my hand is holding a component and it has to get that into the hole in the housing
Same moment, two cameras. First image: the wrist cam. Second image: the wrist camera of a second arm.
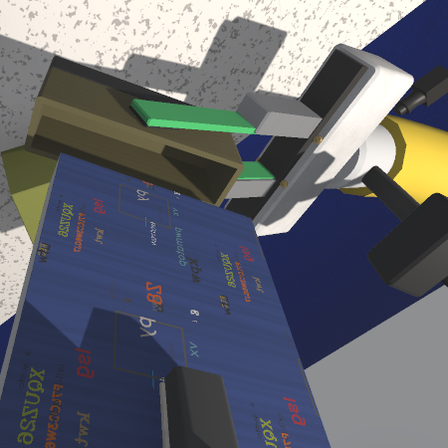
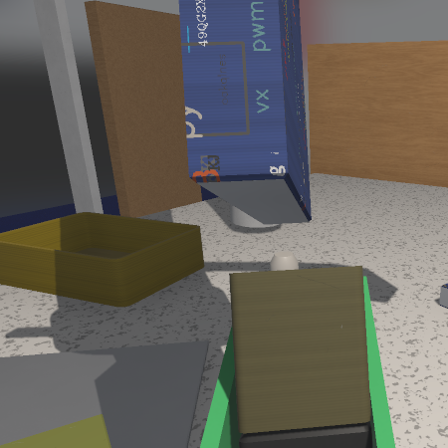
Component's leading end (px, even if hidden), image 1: (152, 201)
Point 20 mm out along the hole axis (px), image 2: (300, 202)
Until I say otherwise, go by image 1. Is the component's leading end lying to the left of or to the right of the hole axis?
Right
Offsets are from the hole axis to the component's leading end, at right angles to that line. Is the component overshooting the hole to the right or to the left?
right
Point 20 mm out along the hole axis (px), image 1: (136, 184)
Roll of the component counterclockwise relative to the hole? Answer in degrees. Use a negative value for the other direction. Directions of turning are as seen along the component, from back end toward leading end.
-2
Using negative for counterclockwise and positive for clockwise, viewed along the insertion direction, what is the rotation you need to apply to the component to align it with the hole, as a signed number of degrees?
-2°
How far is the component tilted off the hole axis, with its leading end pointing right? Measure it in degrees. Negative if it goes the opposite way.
0
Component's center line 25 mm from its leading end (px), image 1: (154, 242)
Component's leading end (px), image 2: (270, 208)
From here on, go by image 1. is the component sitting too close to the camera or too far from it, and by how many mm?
too far from the camera, 11 mm
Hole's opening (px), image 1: (135, 158)
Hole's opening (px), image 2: (303, 269)
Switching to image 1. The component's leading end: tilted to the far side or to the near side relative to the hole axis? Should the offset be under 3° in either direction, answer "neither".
neither
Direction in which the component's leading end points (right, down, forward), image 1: [0.01, -0.63, 0.78]
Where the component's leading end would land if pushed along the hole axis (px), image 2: (274, 271)
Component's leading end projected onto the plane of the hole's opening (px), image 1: (150, 178)
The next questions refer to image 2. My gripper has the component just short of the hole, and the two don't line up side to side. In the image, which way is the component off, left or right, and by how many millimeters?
Left, 8 mm
